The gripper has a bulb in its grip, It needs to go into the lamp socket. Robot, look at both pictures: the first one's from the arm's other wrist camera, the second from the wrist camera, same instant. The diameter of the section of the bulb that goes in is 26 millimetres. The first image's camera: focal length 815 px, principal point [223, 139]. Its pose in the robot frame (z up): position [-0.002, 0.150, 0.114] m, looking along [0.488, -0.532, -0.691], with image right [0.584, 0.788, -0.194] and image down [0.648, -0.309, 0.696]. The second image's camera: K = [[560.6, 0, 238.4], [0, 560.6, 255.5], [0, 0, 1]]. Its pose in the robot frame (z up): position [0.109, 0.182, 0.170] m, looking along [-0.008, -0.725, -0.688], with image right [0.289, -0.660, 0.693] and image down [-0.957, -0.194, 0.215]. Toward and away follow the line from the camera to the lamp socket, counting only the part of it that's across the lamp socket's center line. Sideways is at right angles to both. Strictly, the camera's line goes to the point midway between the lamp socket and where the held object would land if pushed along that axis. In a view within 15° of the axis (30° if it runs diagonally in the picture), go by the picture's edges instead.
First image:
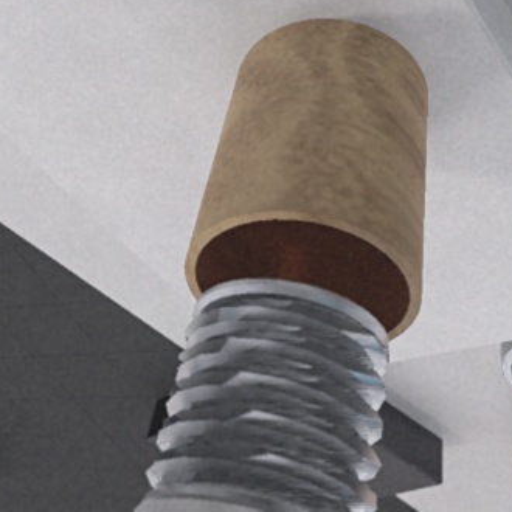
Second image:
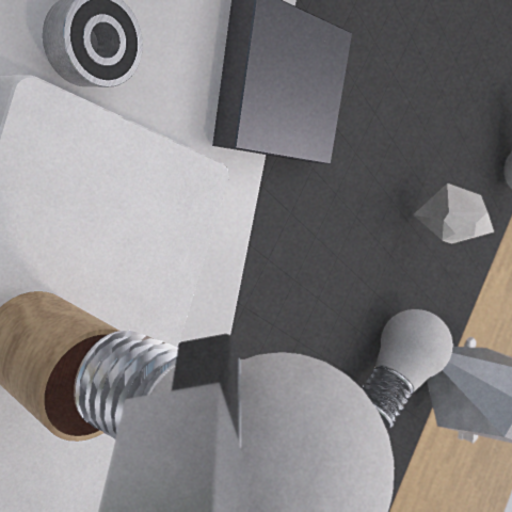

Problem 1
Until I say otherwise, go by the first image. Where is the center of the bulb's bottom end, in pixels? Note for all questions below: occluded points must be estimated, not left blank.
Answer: [290, 327]
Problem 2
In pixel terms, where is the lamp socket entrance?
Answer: [299, 289]
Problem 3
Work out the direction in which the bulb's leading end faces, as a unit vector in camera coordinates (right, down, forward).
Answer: [0.22, -0.75, 0.62]
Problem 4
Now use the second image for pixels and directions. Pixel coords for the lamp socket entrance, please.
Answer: [95, 385]
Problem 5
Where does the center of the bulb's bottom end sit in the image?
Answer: [114, 377]
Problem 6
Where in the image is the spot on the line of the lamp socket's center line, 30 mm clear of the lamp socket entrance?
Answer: [166, 436]
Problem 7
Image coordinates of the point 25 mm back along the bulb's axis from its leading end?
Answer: [182, 411]
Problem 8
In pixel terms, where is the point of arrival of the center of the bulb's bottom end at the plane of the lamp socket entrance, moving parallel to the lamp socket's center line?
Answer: [109, 373]
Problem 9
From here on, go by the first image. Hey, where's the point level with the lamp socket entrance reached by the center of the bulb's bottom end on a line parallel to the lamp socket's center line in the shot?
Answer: [293, 309]
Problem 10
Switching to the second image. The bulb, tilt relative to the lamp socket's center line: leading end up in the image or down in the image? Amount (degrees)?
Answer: 5° down
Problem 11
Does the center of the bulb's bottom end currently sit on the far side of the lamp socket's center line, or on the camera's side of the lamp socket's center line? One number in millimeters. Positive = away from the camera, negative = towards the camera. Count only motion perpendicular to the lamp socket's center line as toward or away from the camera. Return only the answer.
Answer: 1
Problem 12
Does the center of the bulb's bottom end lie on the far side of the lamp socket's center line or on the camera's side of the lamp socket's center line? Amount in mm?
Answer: 1 mm to the far side
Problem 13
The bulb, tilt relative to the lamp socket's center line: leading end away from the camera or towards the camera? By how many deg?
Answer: 2° towards
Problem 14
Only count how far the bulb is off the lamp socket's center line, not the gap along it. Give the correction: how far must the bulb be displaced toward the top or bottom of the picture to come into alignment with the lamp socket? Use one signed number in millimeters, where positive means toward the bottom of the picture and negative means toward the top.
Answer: +4 mm
